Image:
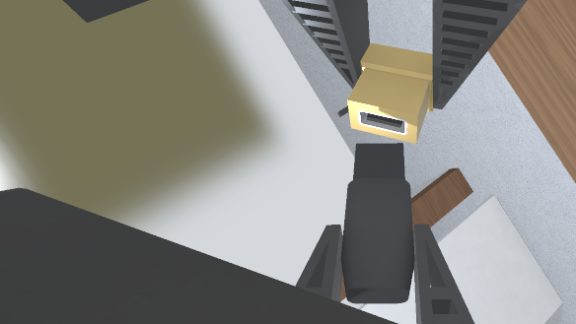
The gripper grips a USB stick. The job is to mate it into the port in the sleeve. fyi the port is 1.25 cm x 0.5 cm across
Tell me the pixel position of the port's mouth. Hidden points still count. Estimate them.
(382, 122)
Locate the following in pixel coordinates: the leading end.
(379, 148)
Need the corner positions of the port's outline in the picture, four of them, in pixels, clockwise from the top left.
(359, 111), (404, 121), (404, 133), (361, 123)
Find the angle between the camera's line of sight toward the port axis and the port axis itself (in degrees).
53 degrees
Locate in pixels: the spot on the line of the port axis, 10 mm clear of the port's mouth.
(369, 151)
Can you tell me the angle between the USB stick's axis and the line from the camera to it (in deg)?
49 degrees
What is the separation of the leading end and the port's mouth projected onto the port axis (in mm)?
7.6 mm
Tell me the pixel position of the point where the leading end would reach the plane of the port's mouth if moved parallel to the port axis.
(388, 126)
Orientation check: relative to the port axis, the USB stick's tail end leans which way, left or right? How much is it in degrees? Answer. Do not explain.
Right, 16 degrees
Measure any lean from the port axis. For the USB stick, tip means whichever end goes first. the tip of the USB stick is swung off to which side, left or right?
left
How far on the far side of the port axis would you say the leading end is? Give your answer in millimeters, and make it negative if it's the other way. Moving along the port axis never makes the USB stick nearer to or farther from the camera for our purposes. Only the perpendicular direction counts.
+0.6
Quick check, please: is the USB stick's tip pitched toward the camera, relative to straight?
No
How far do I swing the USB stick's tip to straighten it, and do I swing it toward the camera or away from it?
9°, toward the camera
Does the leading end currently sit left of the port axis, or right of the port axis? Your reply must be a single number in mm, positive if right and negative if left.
+2.0
